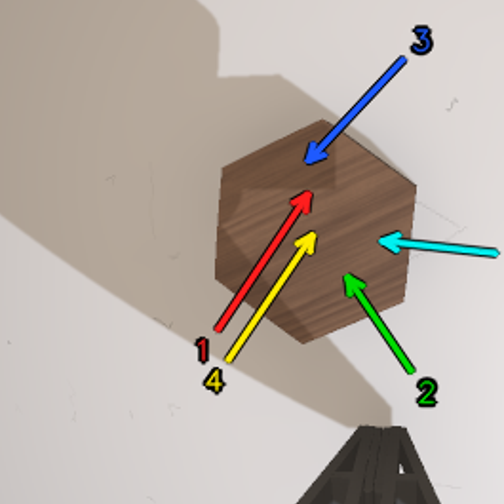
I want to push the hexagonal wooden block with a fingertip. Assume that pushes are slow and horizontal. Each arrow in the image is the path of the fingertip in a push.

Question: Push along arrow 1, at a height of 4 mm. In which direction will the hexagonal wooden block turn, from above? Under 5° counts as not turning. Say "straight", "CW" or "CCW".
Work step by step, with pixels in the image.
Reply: The push goes from [218, 329] to [308, 194].
In the image, it goes mostly up.
The center of mass is at [317, 230]. Projected to the push's height, it's at [321, 228].
The push's line passes left of the center of mass.
Pushing up, left of the center of mass, turns it clockwise.
Answer: CW
